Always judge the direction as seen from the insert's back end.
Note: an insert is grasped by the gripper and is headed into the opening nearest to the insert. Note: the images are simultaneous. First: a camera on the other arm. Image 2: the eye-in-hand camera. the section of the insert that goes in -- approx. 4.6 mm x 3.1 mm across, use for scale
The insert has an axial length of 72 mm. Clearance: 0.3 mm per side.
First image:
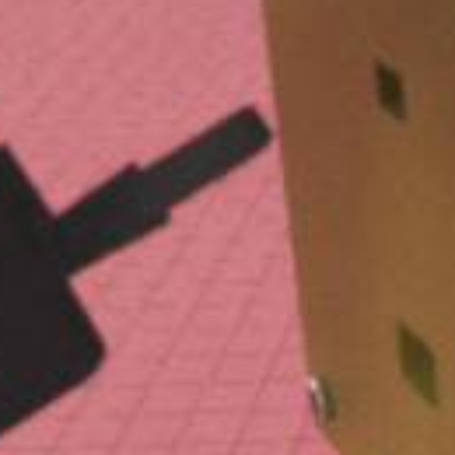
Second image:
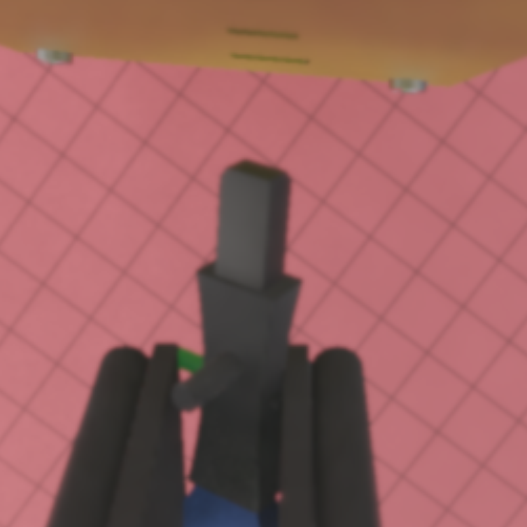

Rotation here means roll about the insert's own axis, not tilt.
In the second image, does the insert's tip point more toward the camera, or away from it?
Toward
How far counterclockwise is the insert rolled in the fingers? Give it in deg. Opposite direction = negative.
32
